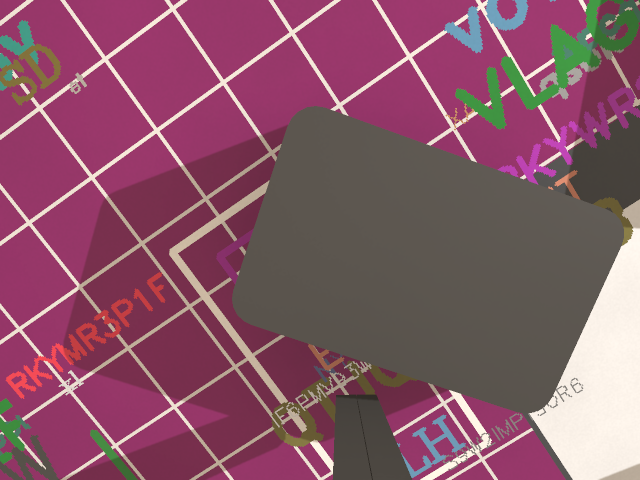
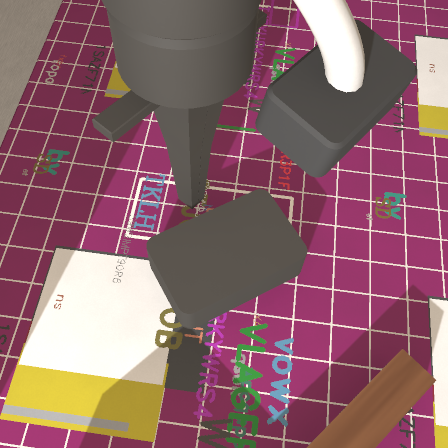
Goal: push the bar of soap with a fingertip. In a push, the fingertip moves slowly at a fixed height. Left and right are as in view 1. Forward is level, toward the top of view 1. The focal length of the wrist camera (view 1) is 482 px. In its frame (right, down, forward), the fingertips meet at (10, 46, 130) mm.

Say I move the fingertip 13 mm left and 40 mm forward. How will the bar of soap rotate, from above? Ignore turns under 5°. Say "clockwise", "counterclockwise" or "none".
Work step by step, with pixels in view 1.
The push goes from (355, 411) to (307, 267).
In view 1, it goes mostly up.
The center of mass is at (415, 257).
The push's line passes left of the center of mass.
Pushing up, left of the center of mass, turns it clockwise.
Answer: clockwise
